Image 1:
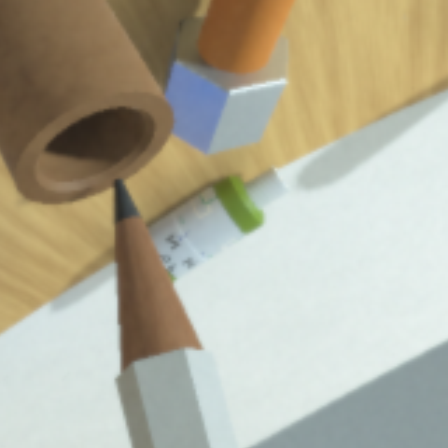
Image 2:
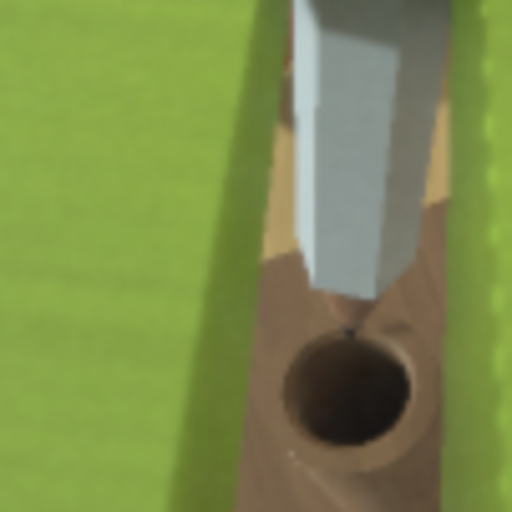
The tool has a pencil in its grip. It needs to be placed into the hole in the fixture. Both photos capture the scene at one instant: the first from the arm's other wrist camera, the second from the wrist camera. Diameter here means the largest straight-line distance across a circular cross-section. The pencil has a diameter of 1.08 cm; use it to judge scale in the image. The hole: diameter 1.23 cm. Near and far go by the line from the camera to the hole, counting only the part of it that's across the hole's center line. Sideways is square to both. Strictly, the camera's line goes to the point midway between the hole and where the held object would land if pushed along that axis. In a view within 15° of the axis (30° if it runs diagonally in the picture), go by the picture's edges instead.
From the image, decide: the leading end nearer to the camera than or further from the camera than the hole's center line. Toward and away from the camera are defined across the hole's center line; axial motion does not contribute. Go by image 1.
further
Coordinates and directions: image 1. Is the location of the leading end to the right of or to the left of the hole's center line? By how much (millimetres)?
right, 1 mm
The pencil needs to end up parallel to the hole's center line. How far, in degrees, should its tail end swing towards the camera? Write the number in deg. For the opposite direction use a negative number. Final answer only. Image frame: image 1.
3
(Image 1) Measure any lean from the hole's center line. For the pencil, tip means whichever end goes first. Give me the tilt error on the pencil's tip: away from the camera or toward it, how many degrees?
Toward the camera, 3°
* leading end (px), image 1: (118, 180)
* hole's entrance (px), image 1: (95, 150)
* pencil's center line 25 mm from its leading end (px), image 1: (168, 384)
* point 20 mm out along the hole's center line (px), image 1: (175, 296)
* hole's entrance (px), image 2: (349, 389)
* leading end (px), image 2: (349, 332)
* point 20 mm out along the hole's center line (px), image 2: (303, 327)
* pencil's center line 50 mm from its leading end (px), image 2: (364, 109)
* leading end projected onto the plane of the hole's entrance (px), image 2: (352, 336)
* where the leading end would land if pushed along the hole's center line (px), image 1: (112, 171)
